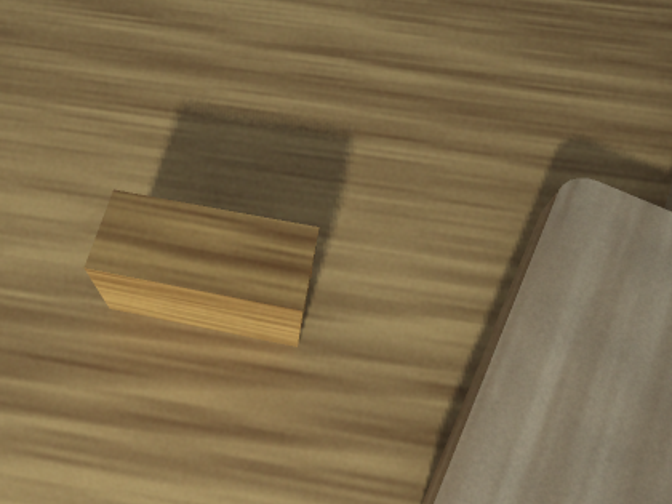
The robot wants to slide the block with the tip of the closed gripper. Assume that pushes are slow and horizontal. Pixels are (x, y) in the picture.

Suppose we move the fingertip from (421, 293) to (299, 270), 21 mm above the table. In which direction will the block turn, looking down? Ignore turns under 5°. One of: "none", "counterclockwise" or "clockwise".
none
